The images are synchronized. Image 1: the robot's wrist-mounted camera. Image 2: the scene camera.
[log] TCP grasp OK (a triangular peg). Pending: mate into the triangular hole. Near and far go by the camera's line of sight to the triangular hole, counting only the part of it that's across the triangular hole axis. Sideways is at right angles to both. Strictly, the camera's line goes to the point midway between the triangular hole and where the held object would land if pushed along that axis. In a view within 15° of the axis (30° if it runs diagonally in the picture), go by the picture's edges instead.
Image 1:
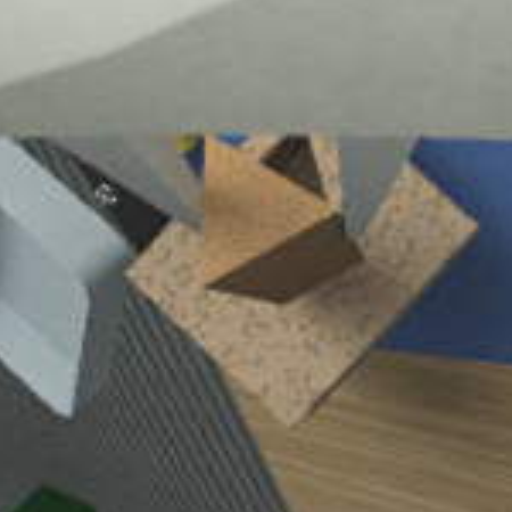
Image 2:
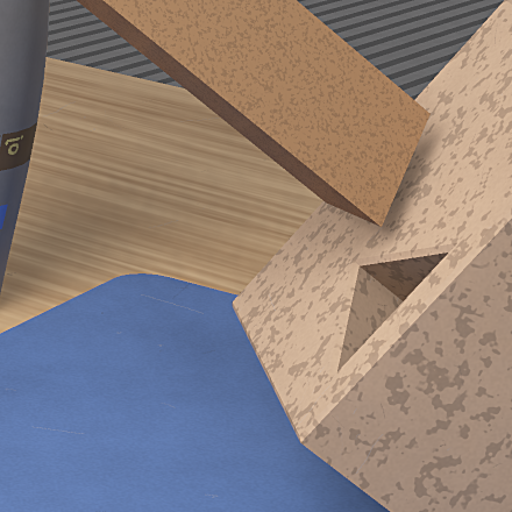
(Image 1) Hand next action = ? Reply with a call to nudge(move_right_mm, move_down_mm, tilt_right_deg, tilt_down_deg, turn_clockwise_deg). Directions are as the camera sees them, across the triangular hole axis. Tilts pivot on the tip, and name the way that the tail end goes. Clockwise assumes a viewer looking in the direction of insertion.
nudge(-7.1, -26.0, 1, 1, 42)
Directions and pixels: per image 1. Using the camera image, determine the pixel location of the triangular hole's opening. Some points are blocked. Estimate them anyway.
(289, 174)
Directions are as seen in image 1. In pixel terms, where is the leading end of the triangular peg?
(311, 259)
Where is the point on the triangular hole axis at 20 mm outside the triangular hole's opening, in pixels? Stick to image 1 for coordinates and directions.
(282, 164)
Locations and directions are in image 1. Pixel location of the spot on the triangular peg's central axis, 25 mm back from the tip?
(302, 252)
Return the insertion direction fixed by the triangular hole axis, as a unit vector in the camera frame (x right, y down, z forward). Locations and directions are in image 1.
[0.04, -0.03, 1.00]
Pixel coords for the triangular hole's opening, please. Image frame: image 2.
(378, 295)
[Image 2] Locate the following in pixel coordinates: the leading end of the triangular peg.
(378, 181)
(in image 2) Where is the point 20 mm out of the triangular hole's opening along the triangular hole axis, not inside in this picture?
(298, 230)
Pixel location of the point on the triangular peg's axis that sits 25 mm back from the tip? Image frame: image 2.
(283, 102)
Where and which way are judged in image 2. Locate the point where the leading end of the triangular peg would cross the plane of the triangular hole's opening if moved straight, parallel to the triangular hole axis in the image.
(399, 198)
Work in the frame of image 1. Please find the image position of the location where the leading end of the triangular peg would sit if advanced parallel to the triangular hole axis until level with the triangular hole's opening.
(312, 260)
